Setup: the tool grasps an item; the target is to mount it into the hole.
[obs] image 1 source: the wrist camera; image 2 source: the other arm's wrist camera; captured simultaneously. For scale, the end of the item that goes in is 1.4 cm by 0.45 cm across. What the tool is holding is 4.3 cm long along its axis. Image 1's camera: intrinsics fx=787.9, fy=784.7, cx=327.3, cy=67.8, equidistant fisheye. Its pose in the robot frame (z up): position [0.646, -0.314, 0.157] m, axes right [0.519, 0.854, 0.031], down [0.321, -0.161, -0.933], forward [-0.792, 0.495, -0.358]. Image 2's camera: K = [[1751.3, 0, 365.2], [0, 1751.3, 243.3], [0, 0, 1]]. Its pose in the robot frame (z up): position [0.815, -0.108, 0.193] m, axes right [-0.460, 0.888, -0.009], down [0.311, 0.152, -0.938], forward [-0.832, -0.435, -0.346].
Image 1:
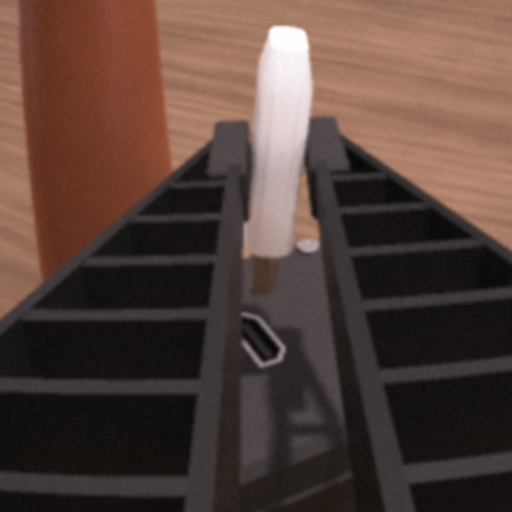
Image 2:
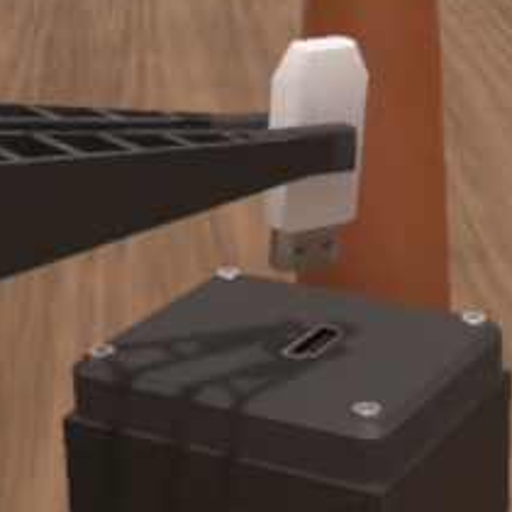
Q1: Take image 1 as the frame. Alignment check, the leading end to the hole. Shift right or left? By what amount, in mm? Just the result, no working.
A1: 1.4 mm left

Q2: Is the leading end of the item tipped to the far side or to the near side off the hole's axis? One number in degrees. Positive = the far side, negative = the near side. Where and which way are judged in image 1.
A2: -3

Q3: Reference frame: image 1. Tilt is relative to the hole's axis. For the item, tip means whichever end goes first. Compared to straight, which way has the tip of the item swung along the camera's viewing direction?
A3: Toward the camera

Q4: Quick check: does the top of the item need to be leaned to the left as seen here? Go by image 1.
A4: Yes.

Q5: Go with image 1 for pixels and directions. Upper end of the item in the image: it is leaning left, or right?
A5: right

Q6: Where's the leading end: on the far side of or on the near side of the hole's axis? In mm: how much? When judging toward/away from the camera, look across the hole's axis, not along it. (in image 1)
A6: 2.9 mm to the near side

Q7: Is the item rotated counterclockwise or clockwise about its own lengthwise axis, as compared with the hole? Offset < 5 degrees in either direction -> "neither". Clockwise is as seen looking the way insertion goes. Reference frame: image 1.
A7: clockwise
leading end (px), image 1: (263, 274)
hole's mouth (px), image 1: (256, 337)
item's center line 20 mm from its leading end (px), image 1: (273, 173)
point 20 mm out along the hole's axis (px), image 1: (255, 253)
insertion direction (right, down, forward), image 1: [-0.03, 0.93, 0.36]
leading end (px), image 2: (305, 263)
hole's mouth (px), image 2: (315, 341)
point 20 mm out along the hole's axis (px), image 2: (313, 245)
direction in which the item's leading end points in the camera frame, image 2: [-0.09, 0.92, 0.39]
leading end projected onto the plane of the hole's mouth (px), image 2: (307, 347)
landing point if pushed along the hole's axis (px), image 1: (264, 347)

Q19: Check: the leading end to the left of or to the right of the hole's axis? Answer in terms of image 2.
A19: left

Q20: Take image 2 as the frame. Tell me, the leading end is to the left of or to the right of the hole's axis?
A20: left

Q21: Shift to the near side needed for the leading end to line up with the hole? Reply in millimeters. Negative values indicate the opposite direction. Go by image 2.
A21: -2.8

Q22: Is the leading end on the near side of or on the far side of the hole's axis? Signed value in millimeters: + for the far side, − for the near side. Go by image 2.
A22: -2.8
